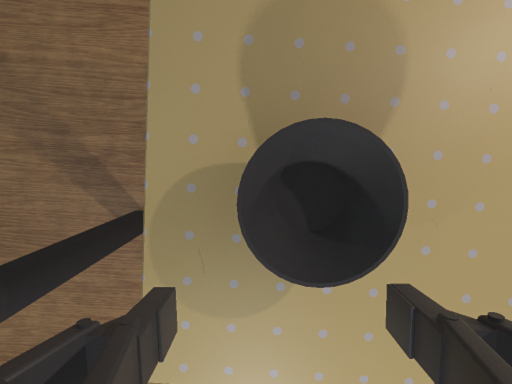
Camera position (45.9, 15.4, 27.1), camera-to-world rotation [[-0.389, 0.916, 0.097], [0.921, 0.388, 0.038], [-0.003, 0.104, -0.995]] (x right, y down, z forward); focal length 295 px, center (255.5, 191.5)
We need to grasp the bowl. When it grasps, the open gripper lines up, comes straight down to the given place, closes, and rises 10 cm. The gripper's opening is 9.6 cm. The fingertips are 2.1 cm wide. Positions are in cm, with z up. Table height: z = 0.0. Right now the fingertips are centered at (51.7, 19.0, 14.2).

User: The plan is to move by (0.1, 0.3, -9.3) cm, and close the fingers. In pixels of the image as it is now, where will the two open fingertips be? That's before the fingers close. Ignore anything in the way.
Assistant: (212, 252) and (336, 250)

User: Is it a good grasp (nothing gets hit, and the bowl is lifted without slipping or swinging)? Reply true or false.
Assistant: false
